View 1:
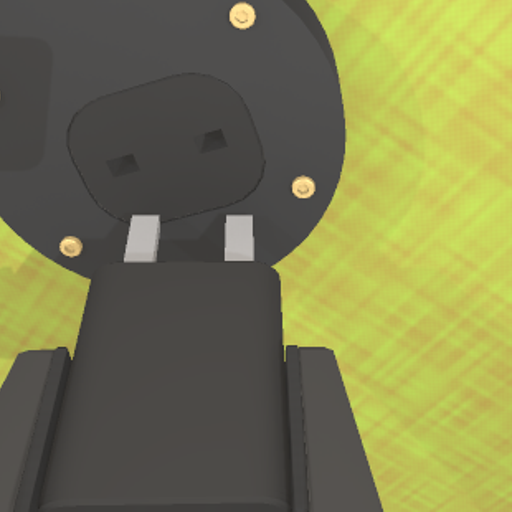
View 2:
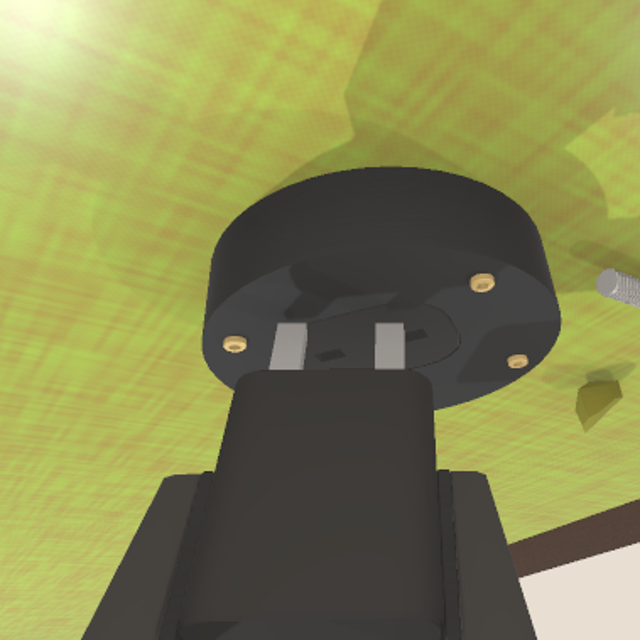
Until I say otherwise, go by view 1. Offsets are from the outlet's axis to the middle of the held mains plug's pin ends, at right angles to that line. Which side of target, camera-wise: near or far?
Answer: Far.
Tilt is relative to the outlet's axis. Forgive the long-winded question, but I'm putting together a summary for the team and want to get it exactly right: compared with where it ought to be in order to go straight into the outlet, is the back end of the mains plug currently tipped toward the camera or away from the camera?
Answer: Away
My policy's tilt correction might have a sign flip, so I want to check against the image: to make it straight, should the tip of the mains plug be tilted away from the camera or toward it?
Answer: The tip should be tilted away from the camera.
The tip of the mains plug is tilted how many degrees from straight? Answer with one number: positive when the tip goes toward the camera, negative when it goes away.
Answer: +12°
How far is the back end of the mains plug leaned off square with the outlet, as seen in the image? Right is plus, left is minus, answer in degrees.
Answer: 8°
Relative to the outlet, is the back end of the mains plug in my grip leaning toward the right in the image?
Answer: Yes
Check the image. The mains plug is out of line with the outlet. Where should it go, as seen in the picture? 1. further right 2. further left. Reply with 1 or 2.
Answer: 2
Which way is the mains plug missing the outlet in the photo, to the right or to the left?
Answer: It's missing it to the right.
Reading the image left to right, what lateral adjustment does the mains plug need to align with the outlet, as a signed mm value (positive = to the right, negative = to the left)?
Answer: -11 mm
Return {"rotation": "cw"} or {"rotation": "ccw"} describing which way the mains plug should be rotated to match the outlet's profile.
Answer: {"rotation": "ccw"}
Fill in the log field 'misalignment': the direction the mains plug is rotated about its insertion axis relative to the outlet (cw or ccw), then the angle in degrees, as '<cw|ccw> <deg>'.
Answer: cw 20
